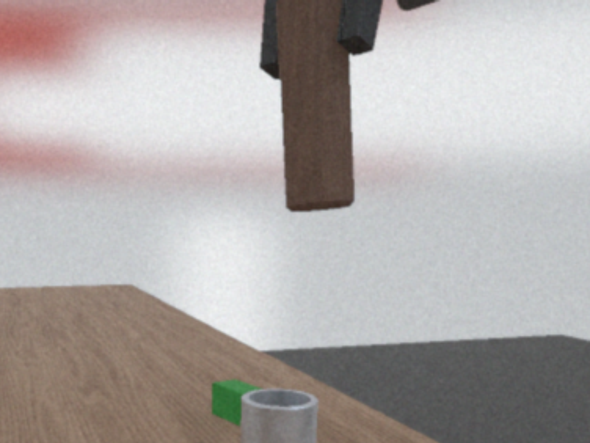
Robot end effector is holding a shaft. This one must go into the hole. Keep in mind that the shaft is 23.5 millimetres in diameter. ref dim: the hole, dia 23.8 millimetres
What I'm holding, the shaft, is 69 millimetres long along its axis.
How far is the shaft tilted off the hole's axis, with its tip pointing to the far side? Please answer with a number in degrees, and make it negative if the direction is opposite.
-3.9

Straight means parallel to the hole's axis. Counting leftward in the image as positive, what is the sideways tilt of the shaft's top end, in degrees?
4.9°

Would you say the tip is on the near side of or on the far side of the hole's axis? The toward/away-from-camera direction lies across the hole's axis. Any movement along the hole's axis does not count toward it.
near side
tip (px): (320, 208)
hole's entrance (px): (279, 398)
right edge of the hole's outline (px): (310, 399)
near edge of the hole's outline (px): (278, 406)
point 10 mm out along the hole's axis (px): (280, 372)
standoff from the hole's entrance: 70.6 mm
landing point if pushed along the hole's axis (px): (311, 405)
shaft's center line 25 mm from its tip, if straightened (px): (323, 132)
